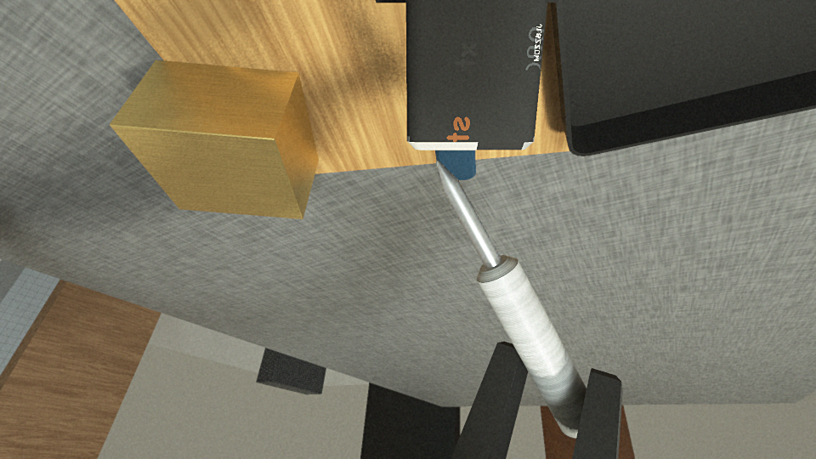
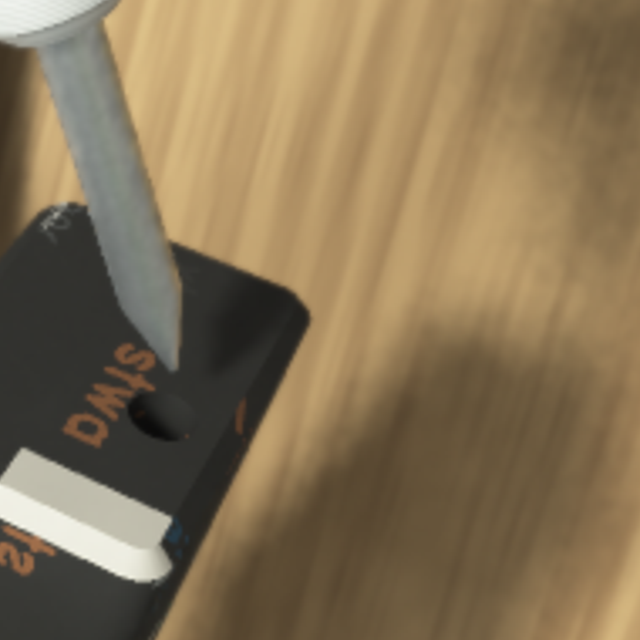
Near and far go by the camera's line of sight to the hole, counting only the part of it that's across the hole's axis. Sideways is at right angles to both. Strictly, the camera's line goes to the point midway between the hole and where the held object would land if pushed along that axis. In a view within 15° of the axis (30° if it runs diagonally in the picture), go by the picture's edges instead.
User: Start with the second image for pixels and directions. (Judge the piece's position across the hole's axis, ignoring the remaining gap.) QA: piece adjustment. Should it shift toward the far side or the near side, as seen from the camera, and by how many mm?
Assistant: Near side, 1 mm

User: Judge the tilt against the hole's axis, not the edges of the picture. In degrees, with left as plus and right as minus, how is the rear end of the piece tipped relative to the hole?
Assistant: +30°
